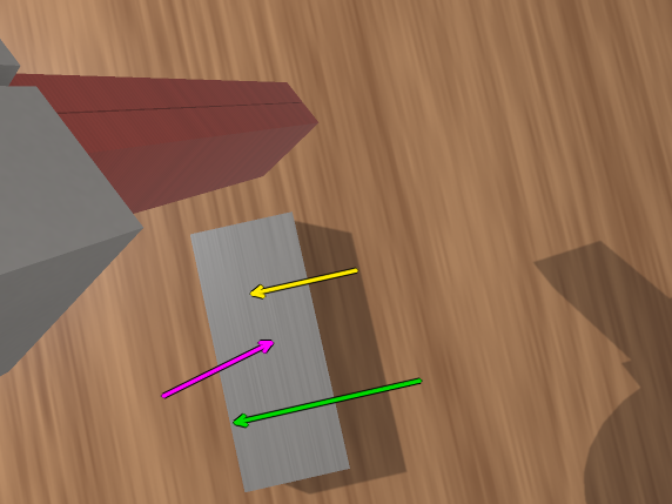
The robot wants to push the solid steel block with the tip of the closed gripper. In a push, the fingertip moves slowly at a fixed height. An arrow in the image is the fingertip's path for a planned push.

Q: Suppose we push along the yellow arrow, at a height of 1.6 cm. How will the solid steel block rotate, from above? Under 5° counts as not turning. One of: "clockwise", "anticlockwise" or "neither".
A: anticlockwise

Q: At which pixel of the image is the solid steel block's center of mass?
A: (270, 346)

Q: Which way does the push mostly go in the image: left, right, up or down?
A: left

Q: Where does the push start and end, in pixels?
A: From (355, 270) to (252, 293)
